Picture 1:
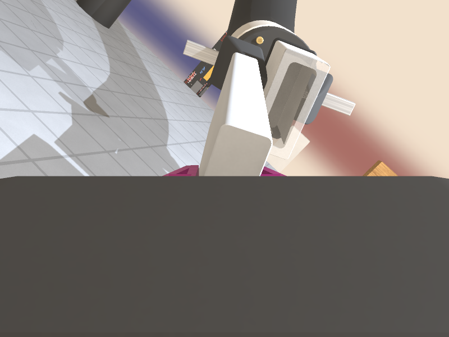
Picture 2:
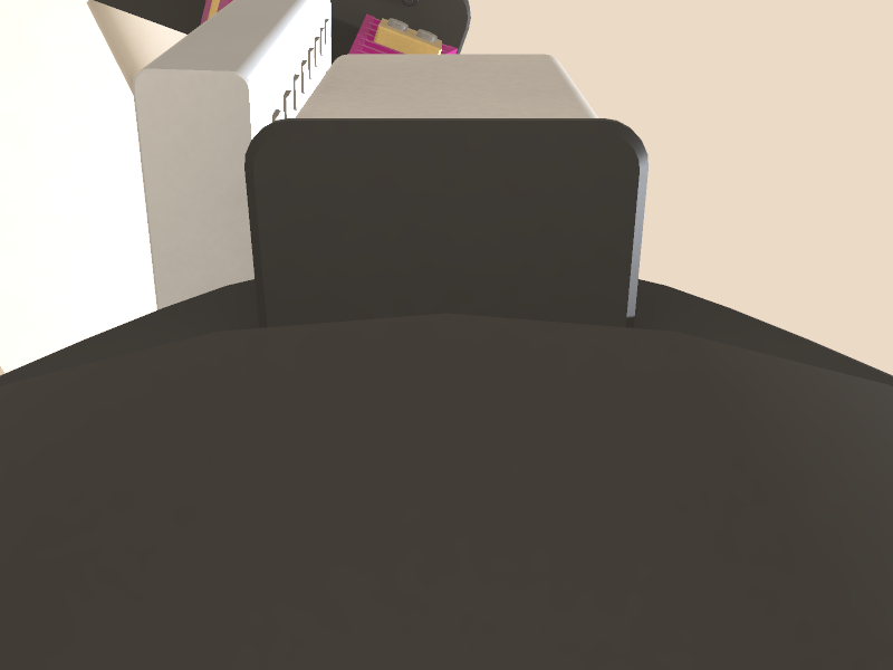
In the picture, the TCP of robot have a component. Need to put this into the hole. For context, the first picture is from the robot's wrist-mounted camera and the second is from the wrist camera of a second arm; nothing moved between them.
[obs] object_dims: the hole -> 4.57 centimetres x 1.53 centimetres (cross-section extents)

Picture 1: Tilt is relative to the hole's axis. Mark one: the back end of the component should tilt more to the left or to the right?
right

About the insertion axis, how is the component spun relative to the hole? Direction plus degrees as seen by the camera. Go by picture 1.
CCW 2°

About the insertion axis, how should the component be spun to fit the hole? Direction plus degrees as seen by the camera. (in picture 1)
CW 2°

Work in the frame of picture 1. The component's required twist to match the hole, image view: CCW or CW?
CW

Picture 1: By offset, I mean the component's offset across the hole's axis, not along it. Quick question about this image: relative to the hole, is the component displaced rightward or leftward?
It's displaced leftward.

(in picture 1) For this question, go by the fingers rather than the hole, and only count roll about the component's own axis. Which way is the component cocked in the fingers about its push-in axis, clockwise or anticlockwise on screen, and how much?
clockwise, 18°

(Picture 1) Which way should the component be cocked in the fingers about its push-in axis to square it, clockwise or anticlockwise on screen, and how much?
anticlockwise, 18°

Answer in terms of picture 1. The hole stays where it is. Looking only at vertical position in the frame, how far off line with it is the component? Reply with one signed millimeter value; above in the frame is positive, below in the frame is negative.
+6.0 mm

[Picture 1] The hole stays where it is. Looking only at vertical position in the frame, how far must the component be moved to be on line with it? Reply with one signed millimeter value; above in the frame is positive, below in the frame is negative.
-6.0 mm
